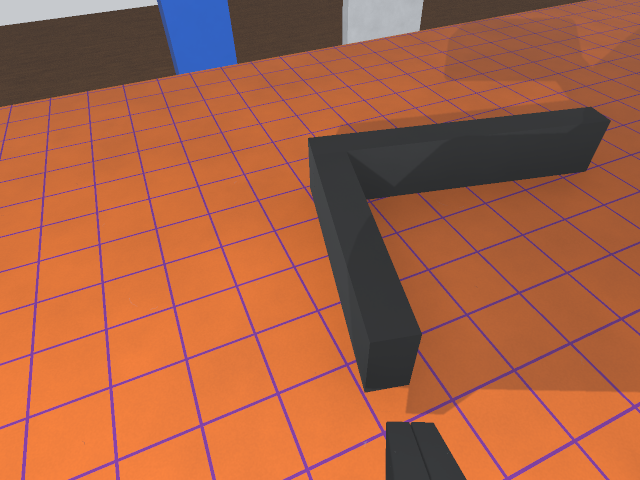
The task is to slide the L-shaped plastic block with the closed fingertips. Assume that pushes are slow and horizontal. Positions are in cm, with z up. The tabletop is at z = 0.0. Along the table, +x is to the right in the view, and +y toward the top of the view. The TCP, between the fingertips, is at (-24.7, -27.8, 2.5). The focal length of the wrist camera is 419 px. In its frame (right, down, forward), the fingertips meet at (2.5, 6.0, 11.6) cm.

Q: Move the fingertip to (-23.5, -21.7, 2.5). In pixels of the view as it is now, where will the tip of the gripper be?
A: (418, 285)

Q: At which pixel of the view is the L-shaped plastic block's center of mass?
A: (420, 188)

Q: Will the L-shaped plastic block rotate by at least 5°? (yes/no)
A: no
